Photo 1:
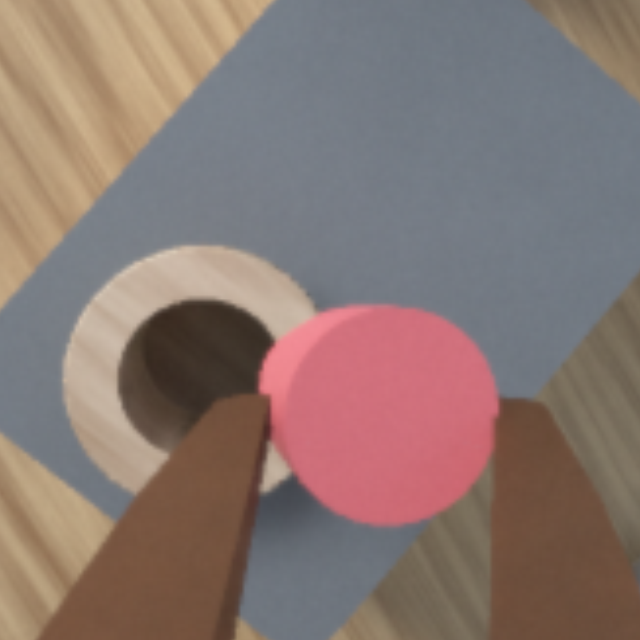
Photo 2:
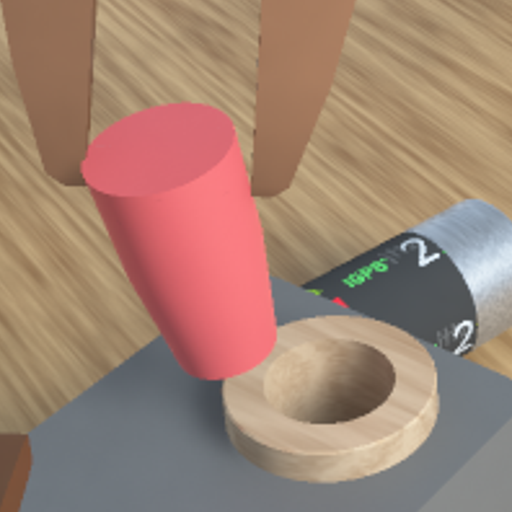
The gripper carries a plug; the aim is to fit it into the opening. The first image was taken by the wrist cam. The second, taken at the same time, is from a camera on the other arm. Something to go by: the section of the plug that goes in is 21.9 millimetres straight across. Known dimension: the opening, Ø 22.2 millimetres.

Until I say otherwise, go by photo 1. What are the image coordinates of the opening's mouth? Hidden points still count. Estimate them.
[202, 379]
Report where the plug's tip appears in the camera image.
[324, 384]
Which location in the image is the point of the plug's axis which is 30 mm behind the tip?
[373, 406]
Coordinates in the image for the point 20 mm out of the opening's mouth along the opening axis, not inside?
[194, 400]
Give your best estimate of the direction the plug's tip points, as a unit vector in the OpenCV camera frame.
[-0.33, 0.01, 0.94]
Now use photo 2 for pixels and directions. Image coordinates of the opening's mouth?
[329, 380]
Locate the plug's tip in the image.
[227, 344]
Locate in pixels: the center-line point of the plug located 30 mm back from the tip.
[176, 199]
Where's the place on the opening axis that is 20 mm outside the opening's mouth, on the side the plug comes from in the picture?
[321, 284]
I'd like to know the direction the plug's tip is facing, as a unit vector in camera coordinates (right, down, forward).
[0.15, 0.76, 0.63]
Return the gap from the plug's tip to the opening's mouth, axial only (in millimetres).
10 mm
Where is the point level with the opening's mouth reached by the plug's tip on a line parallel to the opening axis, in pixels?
[233, 388]
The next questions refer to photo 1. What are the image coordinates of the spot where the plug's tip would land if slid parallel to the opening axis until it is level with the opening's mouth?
[321, 375]
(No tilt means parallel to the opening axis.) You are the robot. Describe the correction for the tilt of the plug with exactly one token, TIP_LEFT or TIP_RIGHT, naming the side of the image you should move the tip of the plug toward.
TIP_RIGHT
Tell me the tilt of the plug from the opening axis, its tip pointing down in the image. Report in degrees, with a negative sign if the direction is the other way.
+2.6
